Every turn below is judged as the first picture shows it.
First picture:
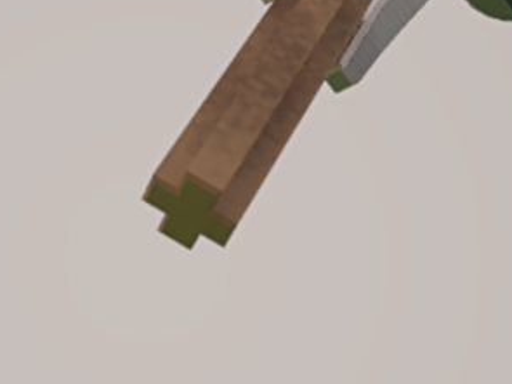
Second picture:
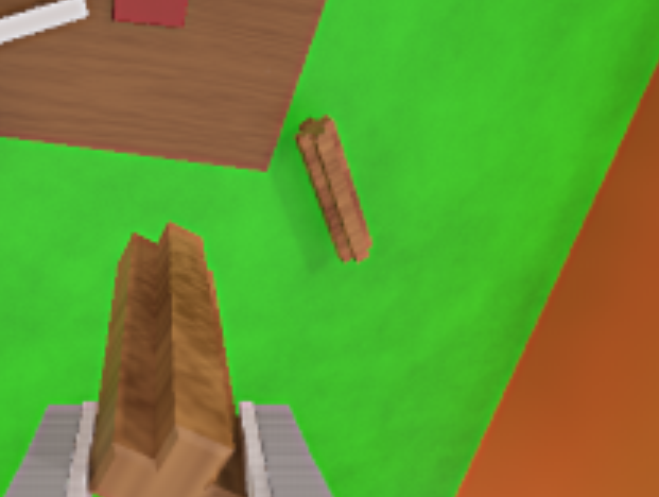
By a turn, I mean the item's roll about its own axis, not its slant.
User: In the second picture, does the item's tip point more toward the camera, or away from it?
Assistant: away
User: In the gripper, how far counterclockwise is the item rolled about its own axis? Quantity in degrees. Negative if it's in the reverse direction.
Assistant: 27.2
